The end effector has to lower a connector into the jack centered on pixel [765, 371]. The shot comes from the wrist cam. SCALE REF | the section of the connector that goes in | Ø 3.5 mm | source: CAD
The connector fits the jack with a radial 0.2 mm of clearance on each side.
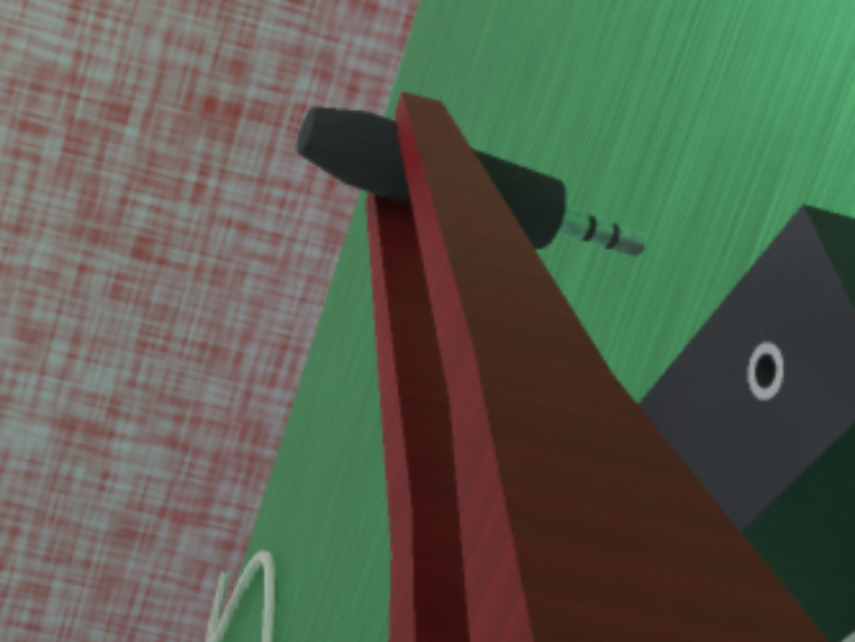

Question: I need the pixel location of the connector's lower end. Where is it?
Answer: (639,246)
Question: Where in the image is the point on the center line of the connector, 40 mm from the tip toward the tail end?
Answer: (366,150)
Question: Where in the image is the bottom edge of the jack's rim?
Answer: (762,388)
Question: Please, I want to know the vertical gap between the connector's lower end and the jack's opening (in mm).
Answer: 8 mm
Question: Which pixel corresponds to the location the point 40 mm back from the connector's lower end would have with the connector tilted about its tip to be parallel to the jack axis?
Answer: (355,169)
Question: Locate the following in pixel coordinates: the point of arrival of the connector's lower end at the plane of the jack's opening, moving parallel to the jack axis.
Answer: (694,261)
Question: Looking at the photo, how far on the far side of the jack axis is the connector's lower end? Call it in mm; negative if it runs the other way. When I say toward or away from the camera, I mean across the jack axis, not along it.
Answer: 19
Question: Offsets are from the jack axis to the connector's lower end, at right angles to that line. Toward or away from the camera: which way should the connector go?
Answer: Toward the camera
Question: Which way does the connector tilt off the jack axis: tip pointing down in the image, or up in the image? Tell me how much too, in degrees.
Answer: down, 4 deg
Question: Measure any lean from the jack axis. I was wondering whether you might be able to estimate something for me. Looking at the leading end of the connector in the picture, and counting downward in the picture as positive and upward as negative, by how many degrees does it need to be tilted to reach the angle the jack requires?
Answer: -4°
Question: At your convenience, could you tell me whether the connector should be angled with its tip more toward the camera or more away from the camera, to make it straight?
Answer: Toward
